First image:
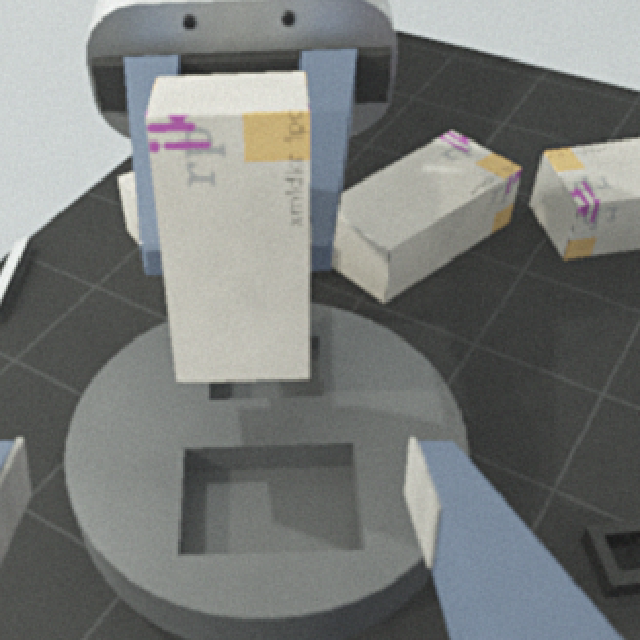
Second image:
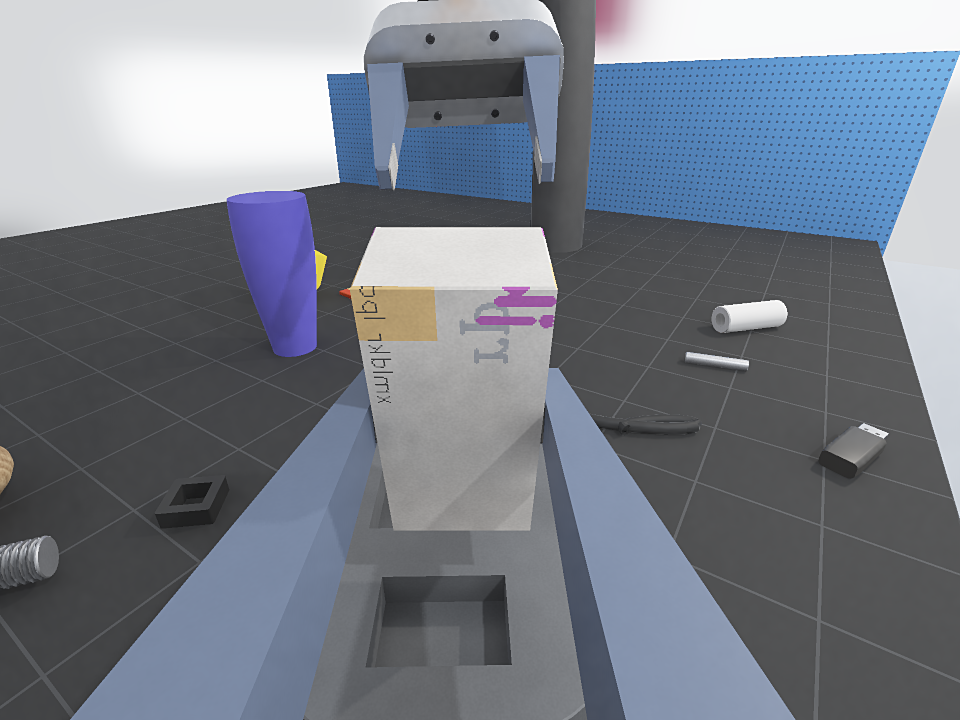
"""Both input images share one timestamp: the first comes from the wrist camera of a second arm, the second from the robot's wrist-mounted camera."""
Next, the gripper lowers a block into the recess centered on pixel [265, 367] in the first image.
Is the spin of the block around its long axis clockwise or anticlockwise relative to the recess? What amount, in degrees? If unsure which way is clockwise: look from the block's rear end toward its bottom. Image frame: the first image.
clockwise, 1 deg

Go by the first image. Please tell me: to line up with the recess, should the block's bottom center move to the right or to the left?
right

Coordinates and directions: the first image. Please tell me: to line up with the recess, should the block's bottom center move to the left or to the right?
right

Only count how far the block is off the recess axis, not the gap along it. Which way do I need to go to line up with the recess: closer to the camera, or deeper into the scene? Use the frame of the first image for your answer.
Deeper into the scene.

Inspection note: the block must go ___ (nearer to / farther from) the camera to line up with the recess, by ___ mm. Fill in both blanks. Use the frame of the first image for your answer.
Farther from, 22 mm

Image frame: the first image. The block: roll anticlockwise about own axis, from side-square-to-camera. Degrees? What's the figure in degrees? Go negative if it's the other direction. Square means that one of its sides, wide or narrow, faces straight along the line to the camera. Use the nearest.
-3

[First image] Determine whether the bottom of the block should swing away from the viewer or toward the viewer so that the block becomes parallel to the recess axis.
away

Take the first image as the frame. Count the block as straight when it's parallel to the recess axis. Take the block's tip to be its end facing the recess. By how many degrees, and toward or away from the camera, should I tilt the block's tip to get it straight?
11 degrees, away from the camera.
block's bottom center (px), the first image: (243, 354)
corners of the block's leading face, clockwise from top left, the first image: (185, 331), (303, 328), (306, 379), (179, 382)
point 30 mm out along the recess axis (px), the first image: (263, 306)
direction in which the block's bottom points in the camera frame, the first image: [0.04, 0.77, 0.64]
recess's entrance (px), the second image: (441, 617)
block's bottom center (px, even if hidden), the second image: (463, 490)
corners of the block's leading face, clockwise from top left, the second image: (406, 456), (521, 457), (528, 530), (395, 529)
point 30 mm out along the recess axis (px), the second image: (437, 547)
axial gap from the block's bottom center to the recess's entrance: 30 mm
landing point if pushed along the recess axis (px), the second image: (464, 557)
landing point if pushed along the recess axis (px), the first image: (247, 414)
